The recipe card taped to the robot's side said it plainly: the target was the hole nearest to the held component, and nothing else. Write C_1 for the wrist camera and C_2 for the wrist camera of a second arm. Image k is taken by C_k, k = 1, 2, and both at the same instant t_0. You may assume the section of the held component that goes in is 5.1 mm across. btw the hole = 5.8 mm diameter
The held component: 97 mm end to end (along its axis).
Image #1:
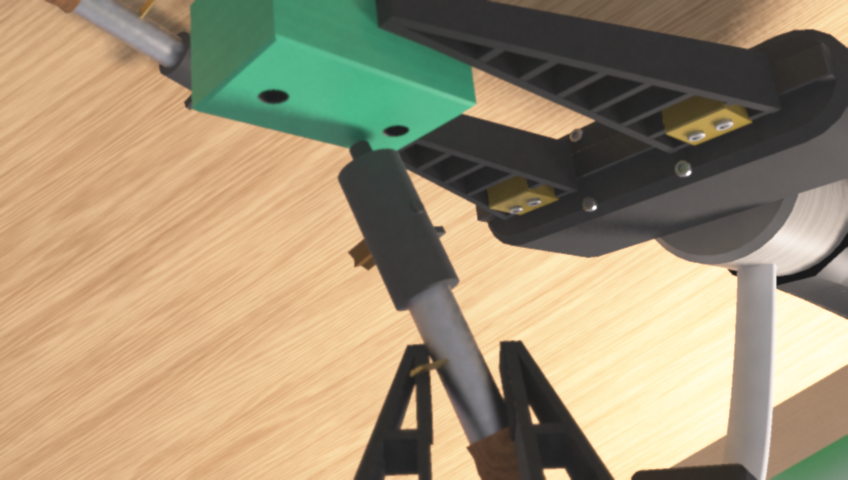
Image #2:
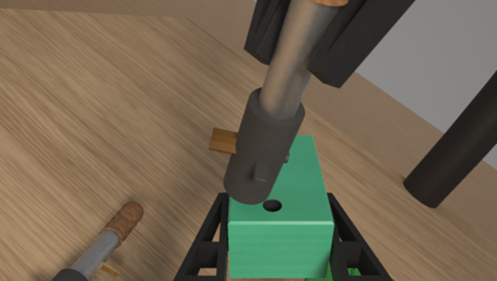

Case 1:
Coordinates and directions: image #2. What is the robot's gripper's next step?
Swing the held component's tail end 14° to the left and 12° further from the camera, pivoting on its tip. Move the held component 9.4 mm to the right and 3.4 mm nearer to the camera. Then push it straight in.
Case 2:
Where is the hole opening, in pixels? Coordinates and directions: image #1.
[395, 131]
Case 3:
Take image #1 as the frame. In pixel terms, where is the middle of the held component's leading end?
[358, 146]
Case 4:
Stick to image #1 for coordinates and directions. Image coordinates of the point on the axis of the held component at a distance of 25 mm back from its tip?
[401, 239]
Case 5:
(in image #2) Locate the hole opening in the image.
[272, 205]
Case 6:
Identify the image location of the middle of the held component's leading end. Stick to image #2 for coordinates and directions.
[243, 195]
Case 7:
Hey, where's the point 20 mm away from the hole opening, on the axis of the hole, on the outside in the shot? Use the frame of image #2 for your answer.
[274, 153]
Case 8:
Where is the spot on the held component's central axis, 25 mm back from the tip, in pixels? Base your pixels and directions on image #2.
[263, 142]
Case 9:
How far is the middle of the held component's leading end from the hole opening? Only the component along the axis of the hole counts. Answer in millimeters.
0.9 mm
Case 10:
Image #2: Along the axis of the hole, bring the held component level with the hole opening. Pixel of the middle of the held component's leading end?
[243, 197]
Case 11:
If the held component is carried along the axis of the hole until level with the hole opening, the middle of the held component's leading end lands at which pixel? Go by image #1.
[358, 143]
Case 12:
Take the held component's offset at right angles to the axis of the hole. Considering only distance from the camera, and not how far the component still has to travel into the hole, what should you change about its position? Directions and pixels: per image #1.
Move it closer to the camera
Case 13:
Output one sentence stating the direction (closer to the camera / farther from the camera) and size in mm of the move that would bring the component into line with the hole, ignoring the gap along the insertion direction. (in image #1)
Move it 4.6 mm closer to the camera.
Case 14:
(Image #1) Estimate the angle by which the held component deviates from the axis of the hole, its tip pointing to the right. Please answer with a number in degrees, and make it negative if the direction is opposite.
-18
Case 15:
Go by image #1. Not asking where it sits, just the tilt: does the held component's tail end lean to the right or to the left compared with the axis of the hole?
Right
